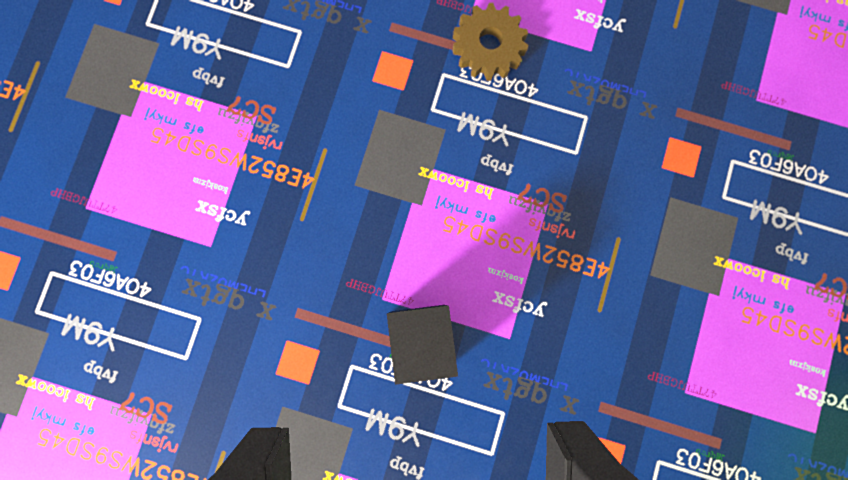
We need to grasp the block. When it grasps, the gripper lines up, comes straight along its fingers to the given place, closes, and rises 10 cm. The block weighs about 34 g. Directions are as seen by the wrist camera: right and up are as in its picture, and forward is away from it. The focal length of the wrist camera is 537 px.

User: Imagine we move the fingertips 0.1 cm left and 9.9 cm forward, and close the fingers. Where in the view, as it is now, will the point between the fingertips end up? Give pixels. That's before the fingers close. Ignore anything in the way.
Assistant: (418, 364)

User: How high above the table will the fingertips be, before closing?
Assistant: 4.9 cm

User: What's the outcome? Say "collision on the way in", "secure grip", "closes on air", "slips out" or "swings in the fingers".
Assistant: closes on air
